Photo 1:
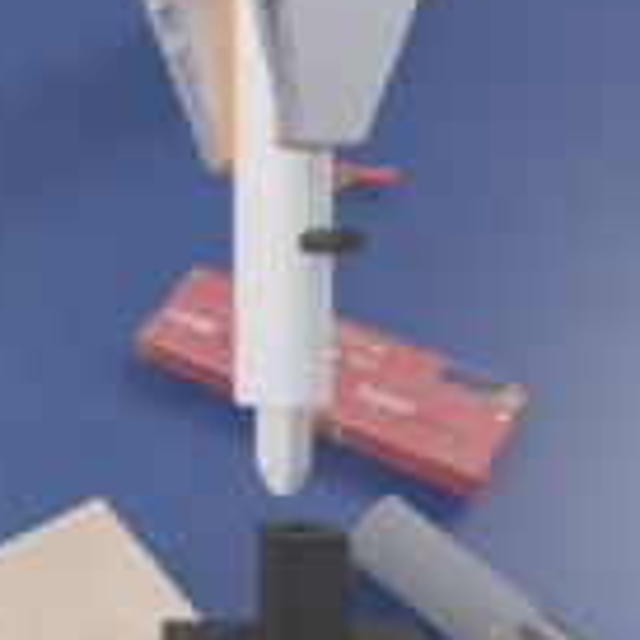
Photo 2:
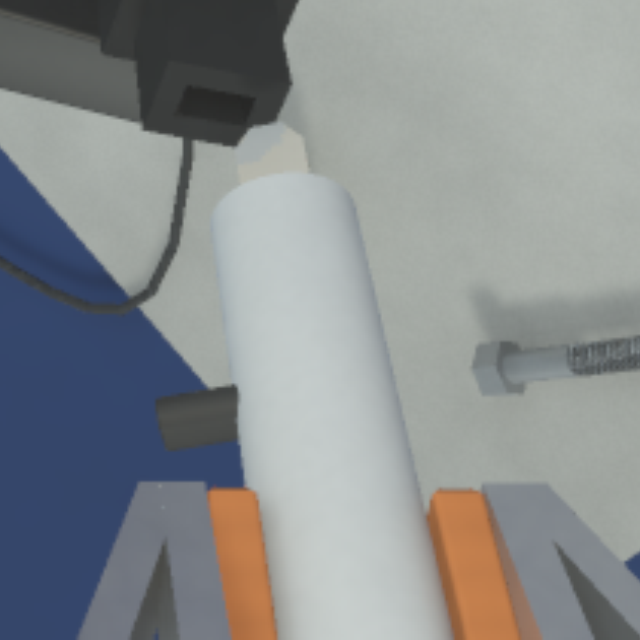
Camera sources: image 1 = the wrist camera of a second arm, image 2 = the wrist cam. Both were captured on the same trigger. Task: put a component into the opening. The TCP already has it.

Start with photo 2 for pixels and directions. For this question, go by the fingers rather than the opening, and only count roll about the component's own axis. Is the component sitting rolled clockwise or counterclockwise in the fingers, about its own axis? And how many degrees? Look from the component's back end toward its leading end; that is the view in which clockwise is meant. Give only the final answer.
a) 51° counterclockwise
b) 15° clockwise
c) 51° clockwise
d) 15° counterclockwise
d
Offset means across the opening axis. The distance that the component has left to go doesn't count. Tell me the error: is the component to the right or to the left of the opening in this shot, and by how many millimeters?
To the right, 2 millimeters
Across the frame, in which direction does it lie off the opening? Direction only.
right
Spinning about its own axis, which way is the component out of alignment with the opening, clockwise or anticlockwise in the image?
It's out anticlockwise.
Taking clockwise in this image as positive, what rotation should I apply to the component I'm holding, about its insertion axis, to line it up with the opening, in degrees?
+28°
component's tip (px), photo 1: (283,492)
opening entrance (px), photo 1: (302,528)
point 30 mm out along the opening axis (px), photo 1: (301,99)
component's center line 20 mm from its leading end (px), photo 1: (282,213)
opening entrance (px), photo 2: (216,107)
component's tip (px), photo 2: (266,130)
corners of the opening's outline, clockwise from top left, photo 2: (188,86), (256,99), (244,128), (176,115)
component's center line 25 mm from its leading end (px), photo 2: (340,538)
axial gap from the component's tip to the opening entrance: 2 mm
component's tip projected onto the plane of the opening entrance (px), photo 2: (261,103)
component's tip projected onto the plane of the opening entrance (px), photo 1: (283,523)
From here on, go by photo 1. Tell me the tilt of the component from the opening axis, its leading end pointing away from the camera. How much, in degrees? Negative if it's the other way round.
0
